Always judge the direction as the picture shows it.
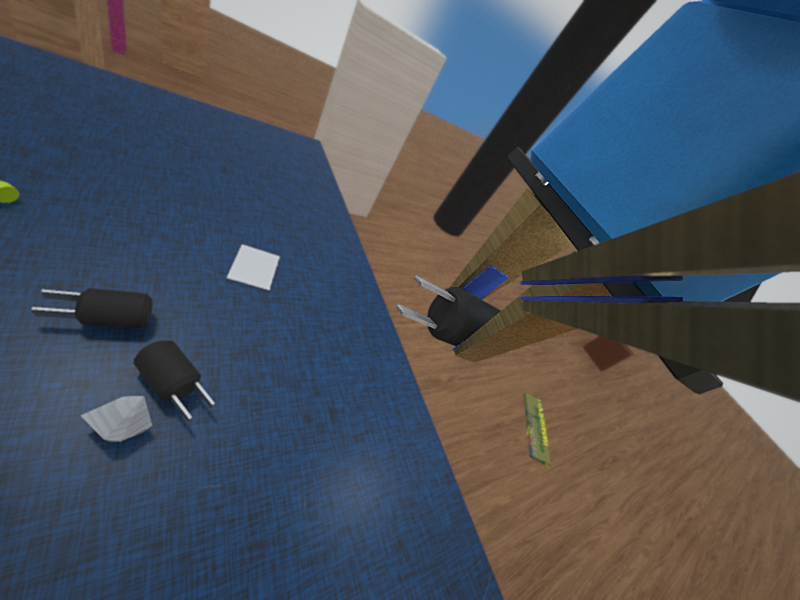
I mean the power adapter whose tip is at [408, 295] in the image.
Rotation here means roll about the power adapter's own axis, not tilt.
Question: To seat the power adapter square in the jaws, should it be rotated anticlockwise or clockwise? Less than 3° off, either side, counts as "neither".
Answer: Clockwise
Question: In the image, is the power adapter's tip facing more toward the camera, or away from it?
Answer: Toward
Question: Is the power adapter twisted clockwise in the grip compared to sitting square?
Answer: No
